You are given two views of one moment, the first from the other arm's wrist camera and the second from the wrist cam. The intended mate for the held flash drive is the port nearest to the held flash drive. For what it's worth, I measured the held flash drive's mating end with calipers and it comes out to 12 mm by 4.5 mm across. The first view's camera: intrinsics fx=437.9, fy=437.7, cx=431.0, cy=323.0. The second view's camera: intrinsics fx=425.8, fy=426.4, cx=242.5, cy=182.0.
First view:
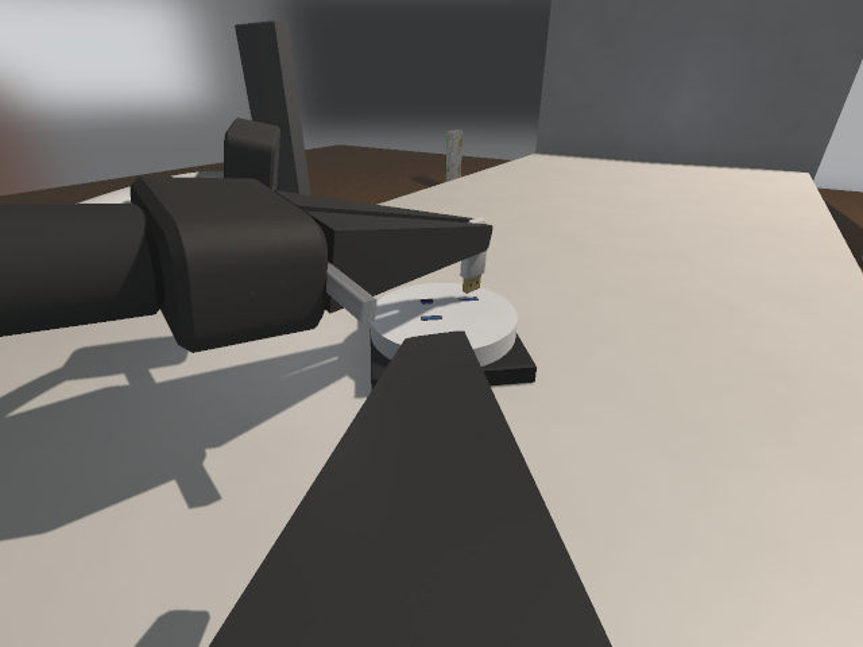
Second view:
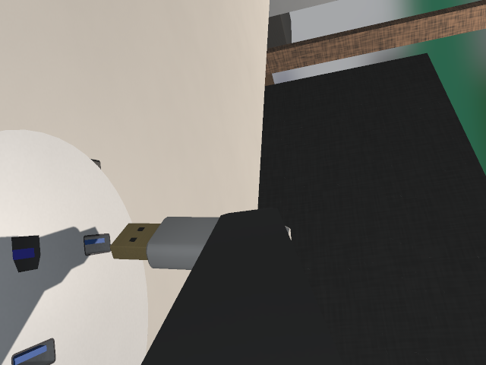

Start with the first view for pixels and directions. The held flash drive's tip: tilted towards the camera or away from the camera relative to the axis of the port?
away
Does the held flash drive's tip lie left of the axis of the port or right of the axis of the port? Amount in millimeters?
right, 1.5 mm
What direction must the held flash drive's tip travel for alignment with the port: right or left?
left
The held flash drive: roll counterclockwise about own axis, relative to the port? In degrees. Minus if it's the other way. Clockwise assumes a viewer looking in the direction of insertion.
31
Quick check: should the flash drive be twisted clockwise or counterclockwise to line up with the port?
clockwise
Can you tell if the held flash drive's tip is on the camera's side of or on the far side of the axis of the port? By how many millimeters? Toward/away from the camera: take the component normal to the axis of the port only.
far side, 0.6 mm
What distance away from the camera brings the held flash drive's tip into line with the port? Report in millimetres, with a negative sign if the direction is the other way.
-0.6
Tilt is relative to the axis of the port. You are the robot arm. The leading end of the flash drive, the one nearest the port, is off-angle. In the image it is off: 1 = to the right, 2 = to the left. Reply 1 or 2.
2
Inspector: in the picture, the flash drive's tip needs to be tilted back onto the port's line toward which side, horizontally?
Right
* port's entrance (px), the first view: [468, 299]
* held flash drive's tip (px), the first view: [471, 289]
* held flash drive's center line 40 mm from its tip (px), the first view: [476, 233]
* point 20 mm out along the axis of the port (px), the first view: [469, 271]
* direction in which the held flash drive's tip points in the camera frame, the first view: [-0.02, 0.80, 0.60]
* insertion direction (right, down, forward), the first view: [0.00, 0.88, 0.48]
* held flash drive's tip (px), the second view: [120, 240]
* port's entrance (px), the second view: [97, 244]
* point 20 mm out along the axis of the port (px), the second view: [160, 236]
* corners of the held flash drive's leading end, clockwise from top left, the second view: [128, 222], [131, 235], [113, 259], [108, 246]
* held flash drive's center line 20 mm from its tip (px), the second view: [185, 242]
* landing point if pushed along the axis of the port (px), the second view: [101, 242]
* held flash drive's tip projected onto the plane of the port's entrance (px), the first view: [470, 298]
